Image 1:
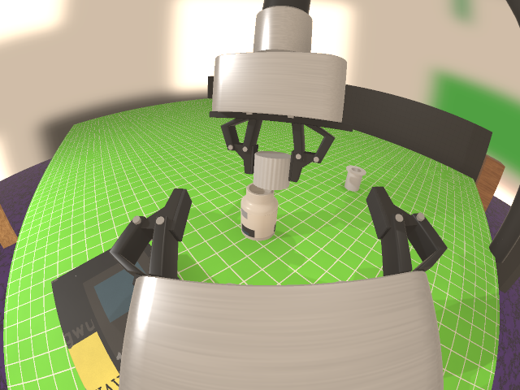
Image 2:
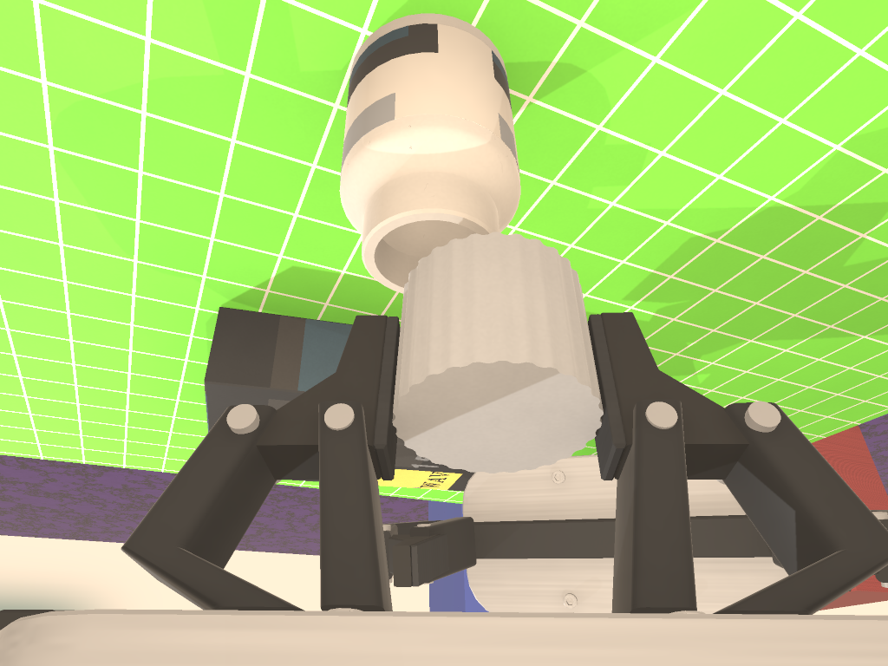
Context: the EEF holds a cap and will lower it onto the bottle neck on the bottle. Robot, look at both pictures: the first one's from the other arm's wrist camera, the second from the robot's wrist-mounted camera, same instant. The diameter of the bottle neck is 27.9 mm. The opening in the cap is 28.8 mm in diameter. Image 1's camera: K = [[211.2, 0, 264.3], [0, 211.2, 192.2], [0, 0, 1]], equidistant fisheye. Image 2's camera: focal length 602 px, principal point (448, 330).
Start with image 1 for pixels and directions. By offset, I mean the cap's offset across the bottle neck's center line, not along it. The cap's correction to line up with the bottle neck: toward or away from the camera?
Away

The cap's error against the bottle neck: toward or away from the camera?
Toward

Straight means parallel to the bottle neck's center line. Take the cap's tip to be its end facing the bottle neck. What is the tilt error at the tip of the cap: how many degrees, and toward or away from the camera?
9° toward the camera

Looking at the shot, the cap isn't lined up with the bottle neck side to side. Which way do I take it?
Left

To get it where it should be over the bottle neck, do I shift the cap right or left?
left

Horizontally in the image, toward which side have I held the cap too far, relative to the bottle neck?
The right.
